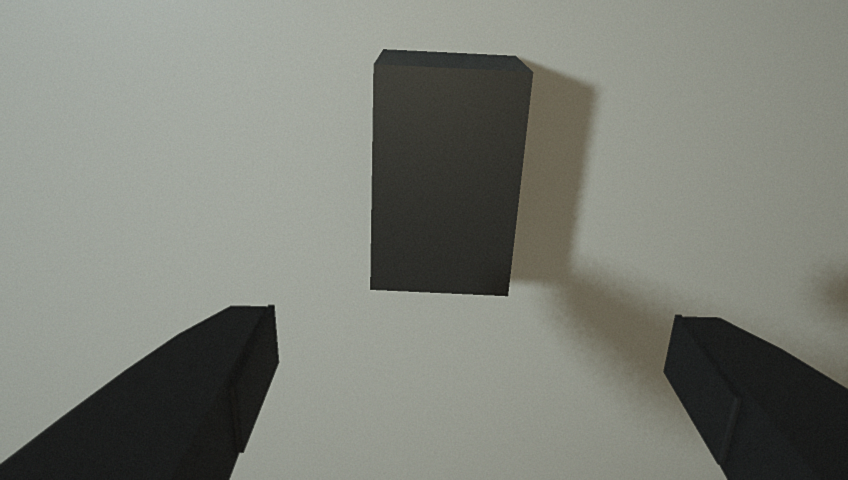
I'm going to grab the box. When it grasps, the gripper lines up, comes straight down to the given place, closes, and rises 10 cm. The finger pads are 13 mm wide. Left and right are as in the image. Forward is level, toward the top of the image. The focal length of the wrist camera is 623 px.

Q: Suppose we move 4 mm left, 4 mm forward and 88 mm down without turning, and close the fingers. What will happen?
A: It's held firmly, and lifts cleanly.
